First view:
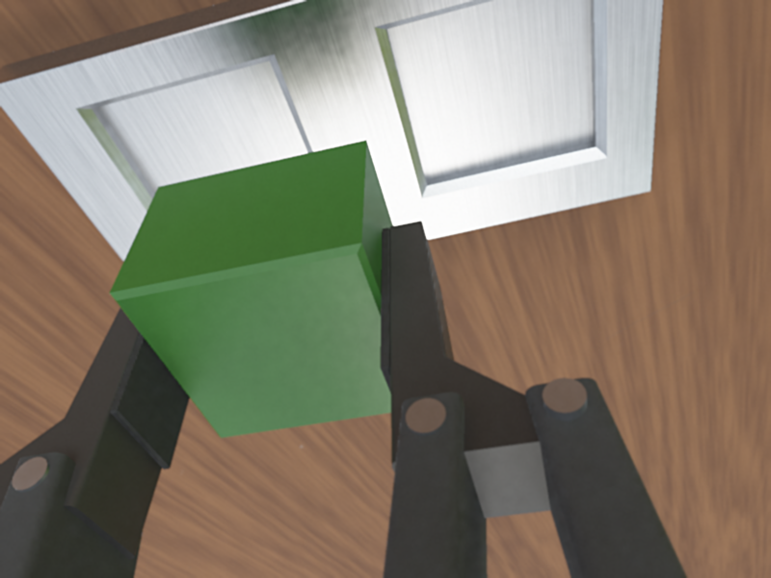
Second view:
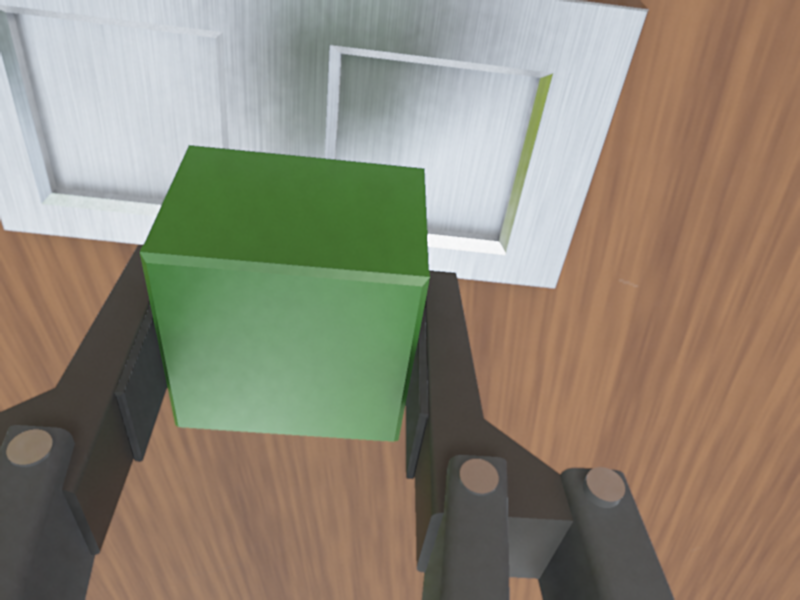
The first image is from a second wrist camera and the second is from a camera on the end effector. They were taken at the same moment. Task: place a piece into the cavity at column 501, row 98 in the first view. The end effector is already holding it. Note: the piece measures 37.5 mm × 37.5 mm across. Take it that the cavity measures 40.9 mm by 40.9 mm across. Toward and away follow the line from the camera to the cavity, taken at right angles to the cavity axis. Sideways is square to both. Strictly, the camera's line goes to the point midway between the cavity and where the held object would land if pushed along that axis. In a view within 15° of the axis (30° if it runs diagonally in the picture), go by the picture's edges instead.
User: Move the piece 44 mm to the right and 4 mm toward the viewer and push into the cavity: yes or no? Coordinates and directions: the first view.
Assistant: No. Tilt the piece's tail end 2° to the right and 4° away from the viewer, pivoting on its leading end. Then make that move, and guide it straight in.
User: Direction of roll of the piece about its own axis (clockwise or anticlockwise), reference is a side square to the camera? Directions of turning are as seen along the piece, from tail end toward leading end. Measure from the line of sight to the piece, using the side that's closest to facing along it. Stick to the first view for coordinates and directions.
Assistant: Anticlockwise
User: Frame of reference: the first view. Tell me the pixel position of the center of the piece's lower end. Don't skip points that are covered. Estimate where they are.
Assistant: (297, 243)
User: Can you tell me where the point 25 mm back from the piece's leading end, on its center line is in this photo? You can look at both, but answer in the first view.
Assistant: (281, 343)
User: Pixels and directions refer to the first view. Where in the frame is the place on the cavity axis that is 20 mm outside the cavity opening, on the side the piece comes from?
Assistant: (518, 151)
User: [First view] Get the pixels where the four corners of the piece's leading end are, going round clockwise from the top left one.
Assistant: (166, 186), (363, 142), (411, 293), (247, 323)
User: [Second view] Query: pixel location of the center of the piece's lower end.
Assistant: (307, 244)
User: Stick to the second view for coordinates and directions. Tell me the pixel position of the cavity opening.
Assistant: (123, 125)
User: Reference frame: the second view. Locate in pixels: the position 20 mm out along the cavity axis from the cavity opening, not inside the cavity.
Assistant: (87, 170)
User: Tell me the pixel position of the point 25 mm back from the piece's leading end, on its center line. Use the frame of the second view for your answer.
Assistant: (289, 347)
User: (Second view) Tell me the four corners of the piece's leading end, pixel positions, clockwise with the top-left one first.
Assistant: (196, 147), (418, 169), (395, 321), (214, 307)
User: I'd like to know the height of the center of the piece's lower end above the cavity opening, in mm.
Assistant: 34 mm
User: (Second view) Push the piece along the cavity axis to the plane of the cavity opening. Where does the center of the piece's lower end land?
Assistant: (328, 155)
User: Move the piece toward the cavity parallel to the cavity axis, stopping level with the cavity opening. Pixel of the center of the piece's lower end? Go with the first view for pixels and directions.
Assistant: (305, 140)
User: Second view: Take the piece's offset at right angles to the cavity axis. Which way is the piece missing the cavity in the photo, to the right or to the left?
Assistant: It's missing it to the right.
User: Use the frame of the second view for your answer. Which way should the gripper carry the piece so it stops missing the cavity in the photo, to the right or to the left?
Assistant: It should carry it to the left.
